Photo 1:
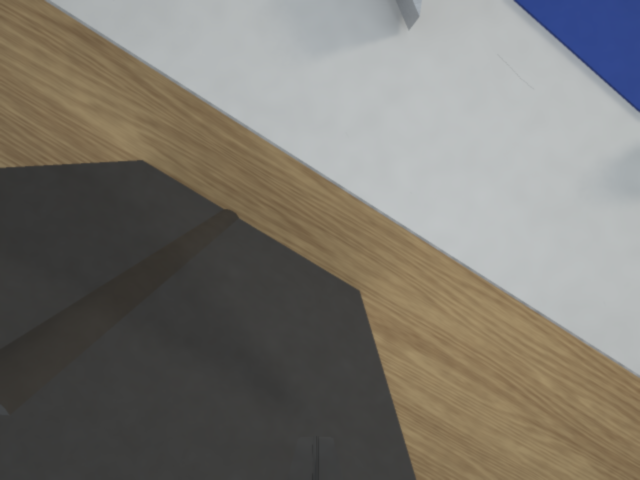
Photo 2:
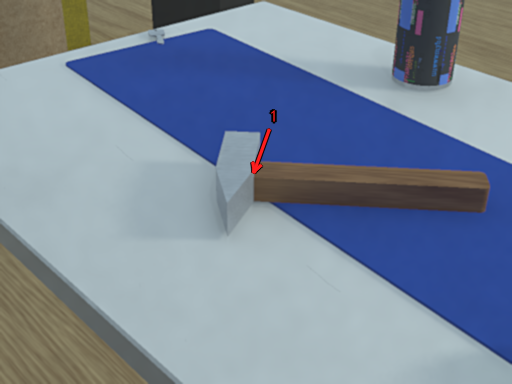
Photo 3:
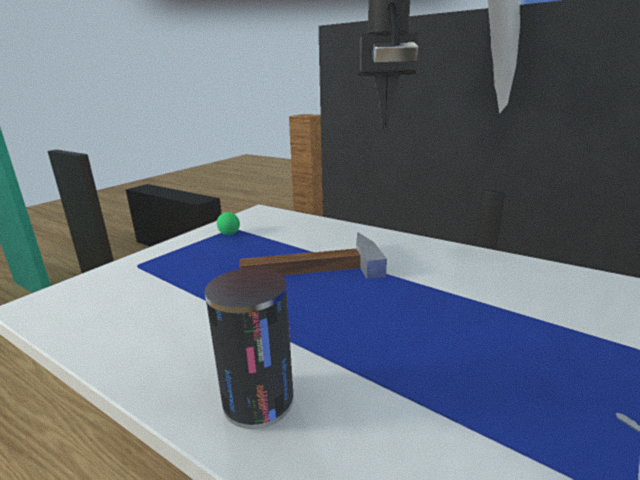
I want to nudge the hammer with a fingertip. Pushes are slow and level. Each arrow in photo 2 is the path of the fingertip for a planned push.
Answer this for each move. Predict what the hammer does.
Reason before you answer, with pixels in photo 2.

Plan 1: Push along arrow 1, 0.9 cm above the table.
Center of mass: (249, 174)
Path: (269, 130) to (254, 171)
Looking along the push, its line passes 0.1 cm left of the center of mass.
That leaves almost no lever to turn it.
Answer: It slides along with almost no turn.
